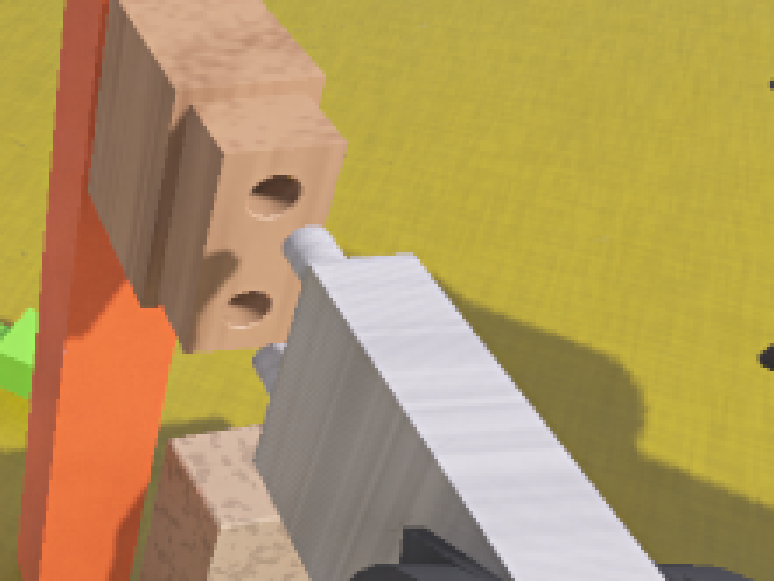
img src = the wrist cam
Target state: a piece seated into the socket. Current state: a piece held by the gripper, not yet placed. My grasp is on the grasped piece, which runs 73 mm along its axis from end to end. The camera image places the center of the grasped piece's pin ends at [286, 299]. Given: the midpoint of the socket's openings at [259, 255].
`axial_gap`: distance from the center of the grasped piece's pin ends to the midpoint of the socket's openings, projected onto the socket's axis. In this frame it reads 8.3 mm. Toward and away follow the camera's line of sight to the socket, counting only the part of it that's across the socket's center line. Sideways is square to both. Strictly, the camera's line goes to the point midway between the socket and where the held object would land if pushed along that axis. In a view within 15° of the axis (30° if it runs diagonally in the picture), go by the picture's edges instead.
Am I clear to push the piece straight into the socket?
Yes. It's lined up and straight, so guide it straight in.
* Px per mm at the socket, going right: 8.8
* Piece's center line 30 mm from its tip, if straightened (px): [412, 503]
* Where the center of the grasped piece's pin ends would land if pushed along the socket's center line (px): [259, 255]
